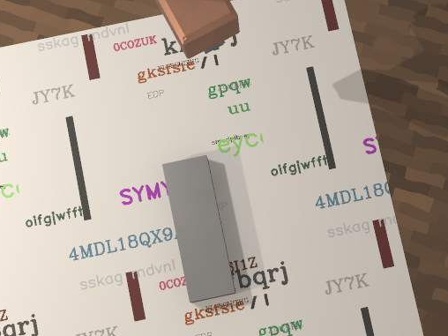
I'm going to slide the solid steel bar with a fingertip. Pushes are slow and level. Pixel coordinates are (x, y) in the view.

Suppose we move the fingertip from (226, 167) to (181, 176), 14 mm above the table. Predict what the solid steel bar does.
It slides, and turns counterclockwise by about 25° (seen from above).
